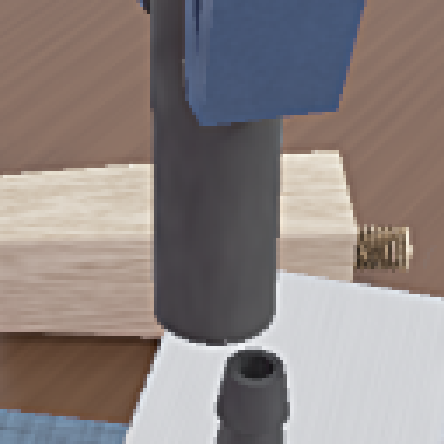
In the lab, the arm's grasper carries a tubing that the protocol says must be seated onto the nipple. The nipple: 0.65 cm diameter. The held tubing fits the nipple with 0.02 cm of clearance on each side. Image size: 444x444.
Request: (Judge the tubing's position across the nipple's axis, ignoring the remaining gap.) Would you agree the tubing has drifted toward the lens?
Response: No
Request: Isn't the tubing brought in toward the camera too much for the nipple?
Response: No
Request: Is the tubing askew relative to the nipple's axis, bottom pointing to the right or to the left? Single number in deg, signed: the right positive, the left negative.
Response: 1
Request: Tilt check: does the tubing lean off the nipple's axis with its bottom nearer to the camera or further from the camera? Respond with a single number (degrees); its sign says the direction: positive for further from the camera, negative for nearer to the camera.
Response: -3
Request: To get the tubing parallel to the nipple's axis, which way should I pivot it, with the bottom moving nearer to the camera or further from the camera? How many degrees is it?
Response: 3° further
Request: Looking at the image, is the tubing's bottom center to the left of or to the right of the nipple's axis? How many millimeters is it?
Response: 3.6 mm left
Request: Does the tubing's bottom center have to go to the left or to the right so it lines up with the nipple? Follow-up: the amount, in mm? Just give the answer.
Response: 3.6 mm right
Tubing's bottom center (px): (214, 312)
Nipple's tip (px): (255, 366)
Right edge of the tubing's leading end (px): (275, 315)
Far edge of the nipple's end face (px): (255, 348)
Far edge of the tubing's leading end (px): (216, 278)
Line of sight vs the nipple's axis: 51°
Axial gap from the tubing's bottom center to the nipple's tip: 1.9 mm
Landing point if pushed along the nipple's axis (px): (213, 330)
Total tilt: 3°
